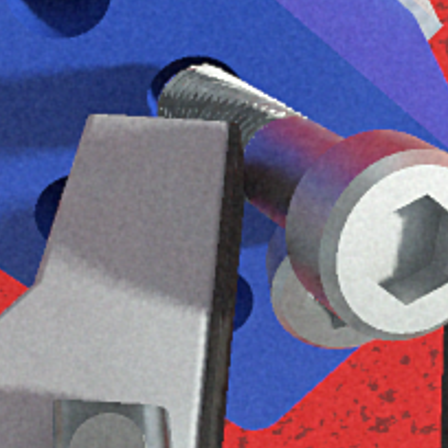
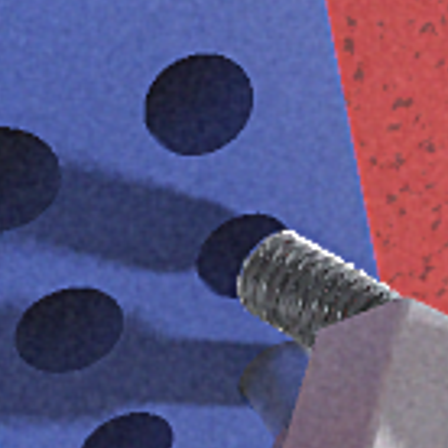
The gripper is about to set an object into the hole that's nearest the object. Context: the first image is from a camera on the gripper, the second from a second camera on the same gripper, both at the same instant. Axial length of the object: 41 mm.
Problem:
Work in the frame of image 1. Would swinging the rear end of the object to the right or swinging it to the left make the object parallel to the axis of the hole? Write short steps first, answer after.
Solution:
Tip at (197, 108)
30 mm back along its center line: (340, 200)
If it were straight, that would be at (216, 303)
The difference has a component of 132.0 px to the right
At about 14.6 px/mm, that's 132.0 / 14.6 = 9.0 mm
Its rear end leans asin(9.0 / 30) = 17° that way, so its tip points to the left
Answer: left
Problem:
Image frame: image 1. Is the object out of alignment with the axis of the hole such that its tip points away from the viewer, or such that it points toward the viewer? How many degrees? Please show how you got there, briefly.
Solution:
Tip at (197, 108)
30 mm back along its center line: (340, 200)
If it were straight, that would be at (216, 303)
The difference has a component of 73.4 px toward the viewer
At about 12.26 px/mm, that's 73.4 / 12.26 = 6.0 mm
Its rear end leans asin(6.0 / 30) = 12° that way, so its tip points away from the viewer
Answer: away, 12°
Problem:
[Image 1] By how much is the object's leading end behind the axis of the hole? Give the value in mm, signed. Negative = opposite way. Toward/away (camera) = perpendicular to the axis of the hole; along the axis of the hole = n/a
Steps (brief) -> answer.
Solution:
Image 1: tip at (197, 108), hole at (196, 100)
Image 2: tip at (268, 271), hole at (245, 256)
Let g be the gap along the axis, d the offset away from image 1's camera, and s the offset to the right in image 1
s ≈ 0.0 mm
In image 1 it looks 0.8 mm out along the axis: 0.44 g + 0.9 d = 0.8
In image 2 it looks 2.1 mm out along the axis: 0.66 g + 0.4 d + 0.63 s = 2.1
Solving: g = 3.8 mm, d = -0.9 mm
Answer: -0.9
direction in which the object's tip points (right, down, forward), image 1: [-0.43, -0.23, 0.87]
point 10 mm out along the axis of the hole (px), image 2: (293, 322)
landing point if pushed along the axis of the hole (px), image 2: (251, 247)
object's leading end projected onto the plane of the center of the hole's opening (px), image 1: (195, 89)
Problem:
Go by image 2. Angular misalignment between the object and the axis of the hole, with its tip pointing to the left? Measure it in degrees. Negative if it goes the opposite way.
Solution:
19
